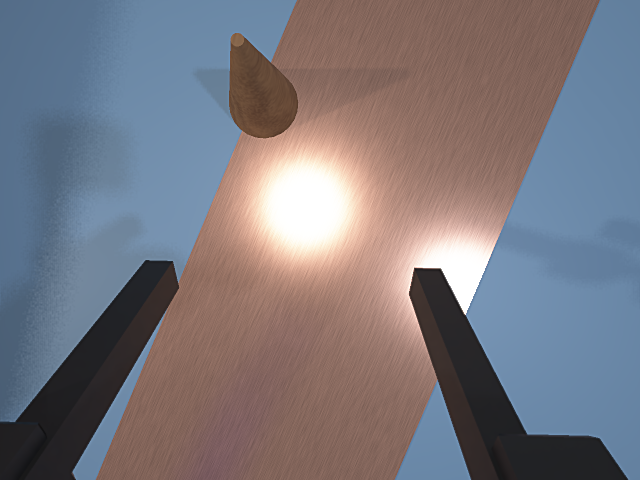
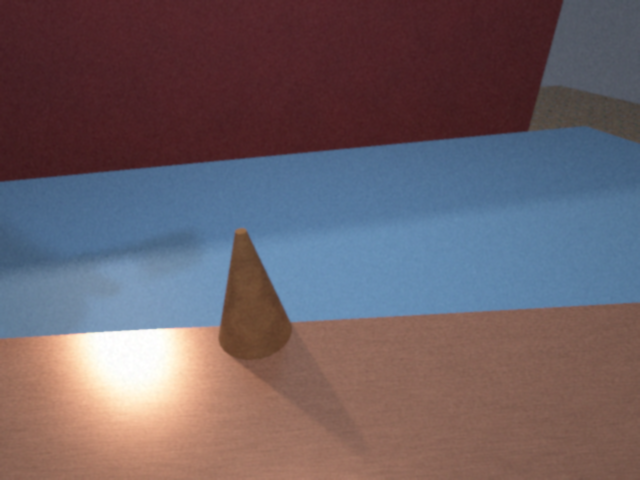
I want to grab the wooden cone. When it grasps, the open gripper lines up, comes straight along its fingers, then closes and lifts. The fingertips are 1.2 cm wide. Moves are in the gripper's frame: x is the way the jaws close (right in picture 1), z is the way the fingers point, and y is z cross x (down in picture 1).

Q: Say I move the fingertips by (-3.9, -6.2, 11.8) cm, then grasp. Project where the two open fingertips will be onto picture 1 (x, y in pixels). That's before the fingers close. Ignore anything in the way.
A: (164, 64) and (316, 69)

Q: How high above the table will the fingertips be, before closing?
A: 5.6 cm

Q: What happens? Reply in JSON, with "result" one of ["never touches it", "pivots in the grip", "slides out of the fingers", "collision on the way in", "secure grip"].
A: {"result": "secure grip"}
